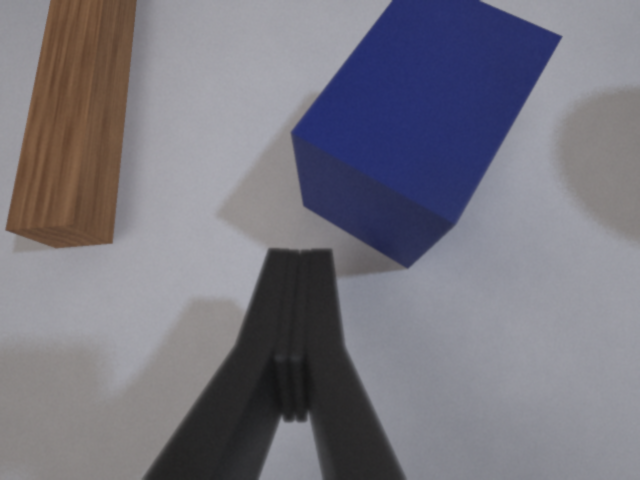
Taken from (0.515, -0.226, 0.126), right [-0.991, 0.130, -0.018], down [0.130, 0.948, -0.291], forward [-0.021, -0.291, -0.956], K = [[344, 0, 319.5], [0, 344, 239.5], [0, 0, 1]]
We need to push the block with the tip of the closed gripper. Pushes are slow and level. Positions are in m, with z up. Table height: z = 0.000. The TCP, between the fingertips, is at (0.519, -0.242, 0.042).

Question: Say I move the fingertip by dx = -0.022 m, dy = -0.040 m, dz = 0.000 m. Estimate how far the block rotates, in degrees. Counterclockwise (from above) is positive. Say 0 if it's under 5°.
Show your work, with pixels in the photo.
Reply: The push goes from (301, 283) to (361, 133).
In the photo, it goes mostly up.
The center of mass is at (410, 135). Projected to the push's height, it's at (424, 101).
The push's line passes left of the center of mass.
Pushing up, left of the center of mass, turns it clockwise.
Answer: -10
